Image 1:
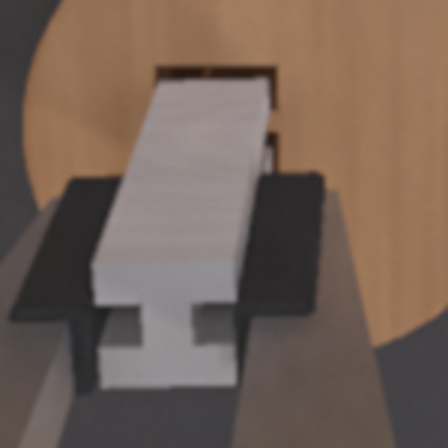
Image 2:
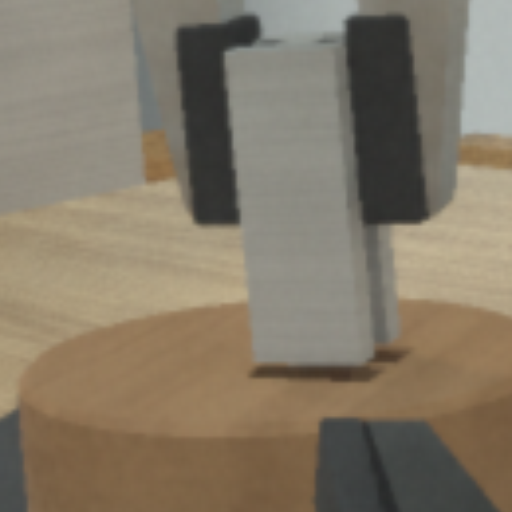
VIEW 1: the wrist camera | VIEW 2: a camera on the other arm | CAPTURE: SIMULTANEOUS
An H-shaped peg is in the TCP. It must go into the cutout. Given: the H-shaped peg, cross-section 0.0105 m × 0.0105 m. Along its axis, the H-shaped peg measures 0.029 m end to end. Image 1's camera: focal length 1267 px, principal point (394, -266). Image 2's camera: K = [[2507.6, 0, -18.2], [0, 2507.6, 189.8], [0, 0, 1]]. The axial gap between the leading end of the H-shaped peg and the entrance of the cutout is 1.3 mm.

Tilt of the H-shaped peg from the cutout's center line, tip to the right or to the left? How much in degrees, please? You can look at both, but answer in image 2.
right, 1°
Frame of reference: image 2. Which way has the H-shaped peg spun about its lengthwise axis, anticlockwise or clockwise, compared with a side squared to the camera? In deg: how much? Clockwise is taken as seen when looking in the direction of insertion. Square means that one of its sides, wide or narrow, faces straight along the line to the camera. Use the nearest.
clockwise, 22°
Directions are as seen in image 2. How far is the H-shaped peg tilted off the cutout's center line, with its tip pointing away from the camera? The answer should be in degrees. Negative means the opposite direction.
1
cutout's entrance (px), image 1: (217, 122)
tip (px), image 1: (215, 130)
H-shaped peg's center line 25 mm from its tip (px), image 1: (175, 290)
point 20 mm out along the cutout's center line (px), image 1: (183, 245)
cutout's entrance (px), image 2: (328, 363)
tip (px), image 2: (328, 348)
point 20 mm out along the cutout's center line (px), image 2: (314, 152)
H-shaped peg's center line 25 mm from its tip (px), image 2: (303, 85)
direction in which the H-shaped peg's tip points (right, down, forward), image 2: [0.11, 0.98, 0.17]
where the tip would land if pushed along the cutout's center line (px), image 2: (328, 362)
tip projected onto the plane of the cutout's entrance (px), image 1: (217, 123)
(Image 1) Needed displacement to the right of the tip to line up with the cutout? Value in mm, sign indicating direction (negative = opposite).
0.0
